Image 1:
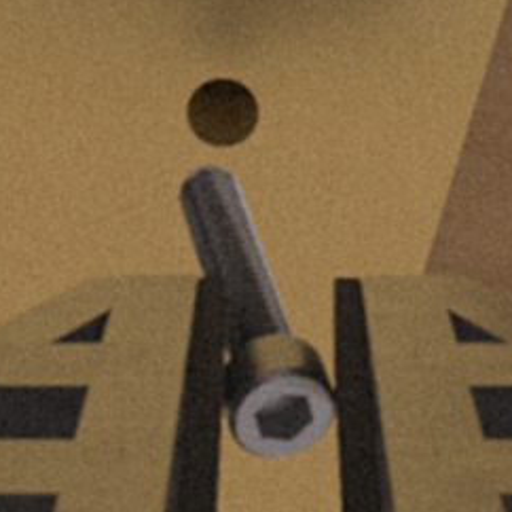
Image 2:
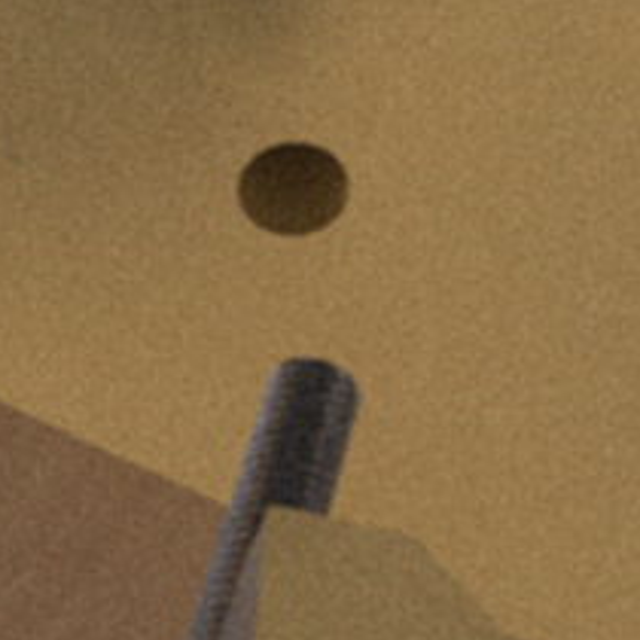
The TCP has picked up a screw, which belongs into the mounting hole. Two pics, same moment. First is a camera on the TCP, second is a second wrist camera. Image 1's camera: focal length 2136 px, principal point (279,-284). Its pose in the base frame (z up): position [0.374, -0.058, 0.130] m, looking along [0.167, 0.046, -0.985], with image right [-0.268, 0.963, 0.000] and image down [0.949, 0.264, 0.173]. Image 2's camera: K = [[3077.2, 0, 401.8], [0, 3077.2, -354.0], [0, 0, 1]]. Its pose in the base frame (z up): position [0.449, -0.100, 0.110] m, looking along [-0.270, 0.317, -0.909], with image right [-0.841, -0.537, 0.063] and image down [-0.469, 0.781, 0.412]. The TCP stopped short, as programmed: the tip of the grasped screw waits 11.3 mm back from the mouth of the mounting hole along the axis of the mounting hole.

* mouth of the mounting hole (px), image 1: (222,112)
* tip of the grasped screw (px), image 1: (207,189)
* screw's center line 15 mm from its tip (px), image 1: (275,390)
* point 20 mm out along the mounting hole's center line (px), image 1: (210,272)
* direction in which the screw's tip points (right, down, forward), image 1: [-0.22, -0.36, 0.91]
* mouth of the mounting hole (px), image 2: (293,189)
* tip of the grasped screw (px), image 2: (316,386)
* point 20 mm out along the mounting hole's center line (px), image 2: (314,586)
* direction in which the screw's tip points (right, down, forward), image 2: [0.20, -0.54, 0.82]
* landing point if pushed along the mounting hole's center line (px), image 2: (304,181)
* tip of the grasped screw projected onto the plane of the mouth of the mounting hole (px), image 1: (214,107)
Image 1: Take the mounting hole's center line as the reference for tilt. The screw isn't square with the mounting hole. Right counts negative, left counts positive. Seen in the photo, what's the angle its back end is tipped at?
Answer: -14°
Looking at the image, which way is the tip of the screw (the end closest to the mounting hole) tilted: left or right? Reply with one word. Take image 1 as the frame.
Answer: left
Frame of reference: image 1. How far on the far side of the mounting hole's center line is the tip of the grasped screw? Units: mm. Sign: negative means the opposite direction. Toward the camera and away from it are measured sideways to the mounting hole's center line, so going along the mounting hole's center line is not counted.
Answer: -0.2
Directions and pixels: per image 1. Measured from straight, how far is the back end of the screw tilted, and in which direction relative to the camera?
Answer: 11°, away from the camera
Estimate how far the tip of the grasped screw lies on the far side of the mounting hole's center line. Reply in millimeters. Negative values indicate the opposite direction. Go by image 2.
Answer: -0.3
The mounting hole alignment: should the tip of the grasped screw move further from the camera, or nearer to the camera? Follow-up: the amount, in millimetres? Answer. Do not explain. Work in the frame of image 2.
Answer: further, 0.3 mm
